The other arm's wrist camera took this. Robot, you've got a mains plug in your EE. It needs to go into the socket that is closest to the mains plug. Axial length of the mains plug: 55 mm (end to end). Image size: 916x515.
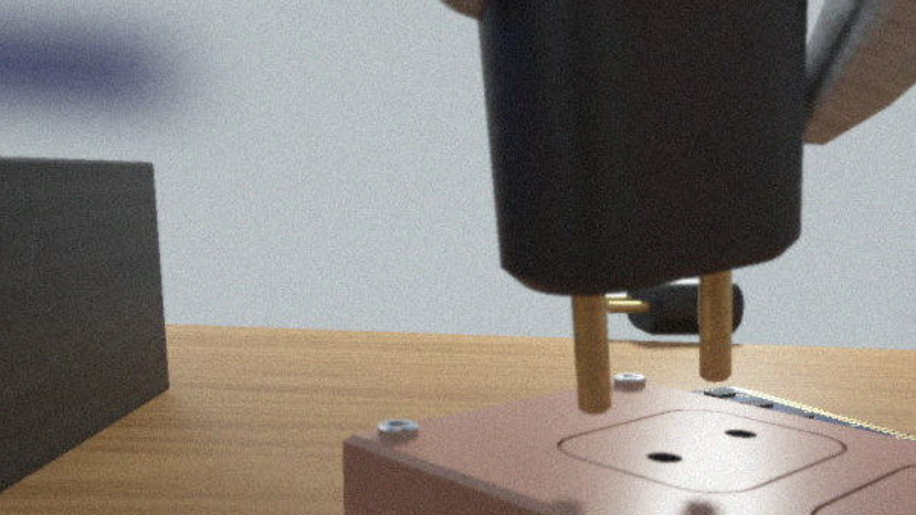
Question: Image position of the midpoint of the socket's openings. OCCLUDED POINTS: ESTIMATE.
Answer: (704, 445)
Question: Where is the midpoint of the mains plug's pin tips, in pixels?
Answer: (657, 393)
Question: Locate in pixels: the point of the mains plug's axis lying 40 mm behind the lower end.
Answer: (647, 71)
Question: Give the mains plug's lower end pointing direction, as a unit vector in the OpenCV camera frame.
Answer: [0.07, 0.92, 0.39]
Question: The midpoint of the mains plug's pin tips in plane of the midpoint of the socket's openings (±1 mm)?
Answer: no
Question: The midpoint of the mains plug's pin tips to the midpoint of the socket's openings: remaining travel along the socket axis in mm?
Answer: 8.7 mm
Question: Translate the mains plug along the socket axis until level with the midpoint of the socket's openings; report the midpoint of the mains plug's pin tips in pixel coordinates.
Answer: (652, 456)
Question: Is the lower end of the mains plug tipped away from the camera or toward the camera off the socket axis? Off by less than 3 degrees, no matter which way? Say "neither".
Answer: away
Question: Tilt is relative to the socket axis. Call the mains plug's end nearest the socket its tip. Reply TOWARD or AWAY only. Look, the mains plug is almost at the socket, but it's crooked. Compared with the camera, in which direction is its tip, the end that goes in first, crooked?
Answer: AWAY
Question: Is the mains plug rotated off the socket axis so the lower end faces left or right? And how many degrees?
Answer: right, 5 degrees
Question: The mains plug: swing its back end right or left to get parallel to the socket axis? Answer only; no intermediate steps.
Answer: right
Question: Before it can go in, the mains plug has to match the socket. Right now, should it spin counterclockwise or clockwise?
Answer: counterclockwise
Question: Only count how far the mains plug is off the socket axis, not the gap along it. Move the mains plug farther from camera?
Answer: Yes
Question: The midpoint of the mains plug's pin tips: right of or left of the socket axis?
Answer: left
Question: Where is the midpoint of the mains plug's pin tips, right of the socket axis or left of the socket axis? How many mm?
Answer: left, 7.0 mm
